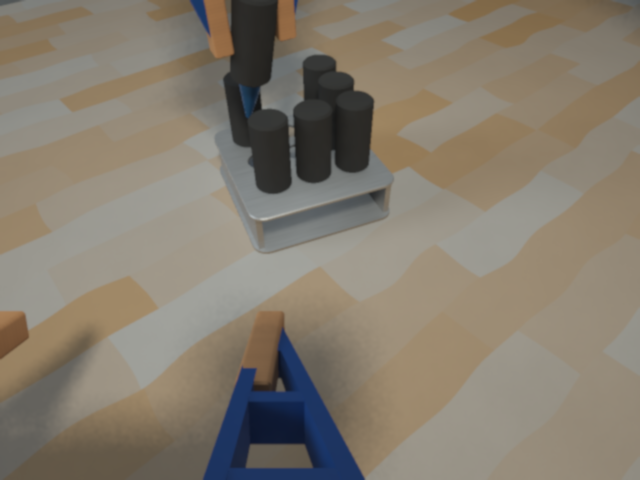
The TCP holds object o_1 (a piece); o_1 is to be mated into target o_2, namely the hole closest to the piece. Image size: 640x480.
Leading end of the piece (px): (248, 116)
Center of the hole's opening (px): (260, 160)
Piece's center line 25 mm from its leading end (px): (251, 69)
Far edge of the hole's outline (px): (259, 152)
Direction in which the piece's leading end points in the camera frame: [-0.16, 0.60, 0.78]
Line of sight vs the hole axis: 54°
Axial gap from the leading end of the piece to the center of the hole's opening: 28.0 mm
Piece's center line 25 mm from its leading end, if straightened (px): (241, 64)
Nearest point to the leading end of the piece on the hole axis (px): (255, 111)
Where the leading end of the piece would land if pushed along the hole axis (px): (254, 165)

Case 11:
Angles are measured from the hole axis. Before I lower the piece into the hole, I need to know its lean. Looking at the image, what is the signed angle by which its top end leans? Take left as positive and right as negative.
-8°

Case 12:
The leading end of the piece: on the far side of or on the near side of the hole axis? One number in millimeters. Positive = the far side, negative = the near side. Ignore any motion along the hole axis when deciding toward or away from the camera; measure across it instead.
-3.8

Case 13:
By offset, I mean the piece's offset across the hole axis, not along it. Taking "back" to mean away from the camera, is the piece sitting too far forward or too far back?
too far forward

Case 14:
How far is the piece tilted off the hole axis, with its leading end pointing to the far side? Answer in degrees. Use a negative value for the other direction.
8

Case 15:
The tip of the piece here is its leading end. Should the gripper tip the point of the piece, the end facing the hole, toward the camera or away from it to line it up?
Toward the camera
